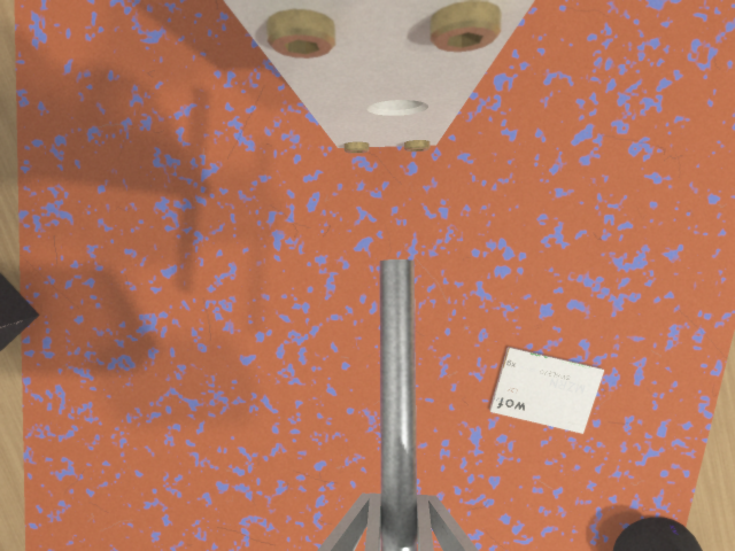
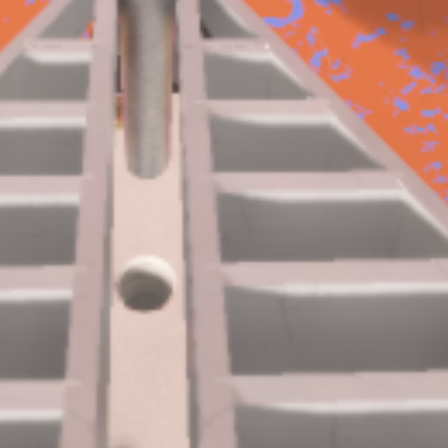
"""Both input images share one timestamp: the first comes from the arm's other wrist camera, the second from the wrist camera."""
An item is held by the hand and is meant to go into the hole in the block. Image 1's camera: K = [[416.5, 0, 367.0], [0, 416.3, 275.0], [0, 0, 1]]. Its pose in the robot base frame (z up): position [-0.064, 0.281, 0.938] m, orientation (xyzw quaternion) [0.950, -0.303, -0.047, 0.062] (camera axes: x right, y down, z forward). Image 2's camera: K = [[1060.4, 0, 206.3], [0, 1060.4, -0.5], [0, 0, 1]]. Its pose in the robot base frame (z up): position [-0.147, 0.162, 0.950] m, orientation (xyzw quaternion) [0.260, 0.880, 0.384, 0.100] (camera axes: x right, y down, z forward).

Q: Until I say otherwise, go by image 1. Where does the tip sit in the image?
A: (396, 261)

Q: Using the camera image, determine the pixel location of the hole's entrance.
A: (397, 108)

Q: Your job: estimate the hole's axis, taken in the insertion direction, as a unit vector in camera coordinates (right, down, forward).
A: [-0.02, -0.99, -0.14]

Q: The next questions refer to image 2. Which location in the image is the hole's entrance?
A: (146, 284)

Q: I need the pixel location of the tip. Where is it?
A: (147, 158)

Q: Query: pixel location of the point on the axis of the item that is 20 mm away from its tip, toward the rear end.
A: (147, 102)

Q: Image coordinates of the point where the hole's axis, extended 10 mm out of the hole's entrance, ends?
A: (145, 253)

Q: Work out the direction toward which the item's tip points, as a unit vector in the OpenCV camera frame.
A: [-0.05, 0.51, 0.86]

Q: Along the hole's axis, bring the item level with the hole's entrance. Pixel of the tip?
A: (148, 249)

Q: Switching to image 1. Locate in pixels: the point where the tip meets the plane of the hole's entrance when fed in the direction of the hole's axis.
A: (395, 117)

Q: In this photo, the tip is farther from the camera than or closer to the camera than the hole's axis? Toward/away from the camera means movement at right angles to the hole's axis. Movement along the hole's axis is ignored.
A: Farther

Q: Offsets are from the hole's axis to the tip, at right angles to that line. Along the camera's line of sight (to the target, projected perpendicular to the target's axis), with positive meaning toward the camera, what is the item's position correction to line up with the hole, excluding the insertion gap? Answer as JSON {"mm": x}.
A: {"mm": 6.5}

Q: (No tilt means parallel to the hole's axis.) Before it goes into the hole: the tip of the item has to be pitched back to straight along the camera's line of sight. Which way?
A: Toward the lens

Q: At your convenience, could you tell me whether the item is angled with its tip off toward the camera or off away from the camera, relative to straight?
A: Away

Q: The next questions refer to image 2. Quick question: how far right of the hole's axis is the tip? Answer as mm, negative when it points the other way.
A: 0.4
